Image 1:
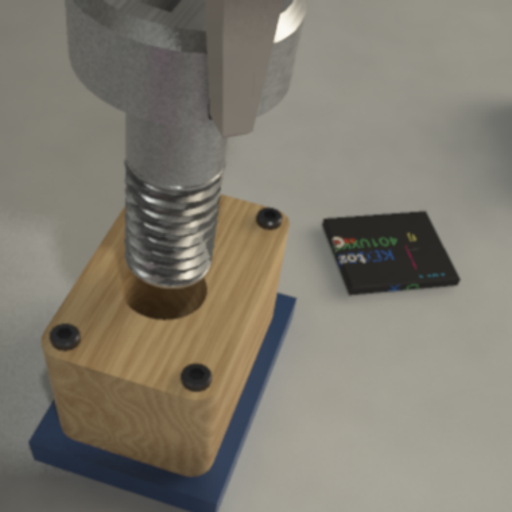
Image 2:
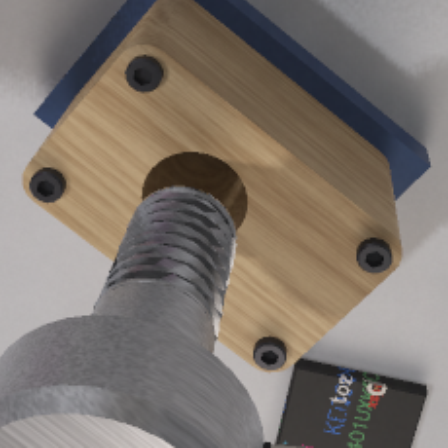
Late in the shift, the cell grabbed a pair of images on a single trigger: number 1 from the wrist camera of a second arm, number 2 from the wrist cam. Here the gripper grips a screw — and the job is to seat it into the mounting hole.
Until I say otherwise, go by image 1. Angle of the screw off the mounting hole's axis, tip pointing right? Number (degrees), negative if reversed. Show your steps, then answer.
Tip at (168, 259)
50 mm back along its center line: (185, 18)
If it were straight, that would be at (168, 15)
The difference has a component of 16.9 px right
At about 6.18 px/mm, that's 16.9 / 6.18 = 2.7 mm
Its back end leans asin(2.7 / 50) = 3° that way, so its tip points left
Answer: -3
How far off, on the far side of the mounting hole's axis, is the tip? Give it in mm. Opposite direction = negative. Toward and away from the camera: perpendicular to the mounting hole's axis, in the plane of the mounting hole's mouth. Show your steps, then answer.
Image 1: tip at (168, 259), mounting hole at (164, 288)
Image 2: tip at (184, 230), mounting hole at (194, 200)
Let g be the gap along the axis, d the offset away from image 1's camera, and s the offset to the right in image 1
s ≈ 1.0 mm
In image 1 it looks 6.3 mm out along the axis: 0.72 g + 0.69 d = 6.3
In image 2 it looks -0.2 mm across the axis (right is positive): 1.0 d - 0.06 s = -0.2
Solving: g = 8.9 mm, d = -0.1 mm
Answer: -0.1
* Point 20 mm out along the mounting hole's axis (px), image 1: (163, 217)
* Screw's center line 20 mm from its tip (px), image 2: (160, 306)
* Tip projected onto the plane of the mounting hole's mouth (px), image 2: (192, 204)
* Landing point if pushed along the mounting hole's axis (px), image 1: (168, 288)
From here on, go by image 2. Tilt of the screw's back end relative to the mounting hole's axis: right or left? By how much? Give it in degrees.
1 degree left
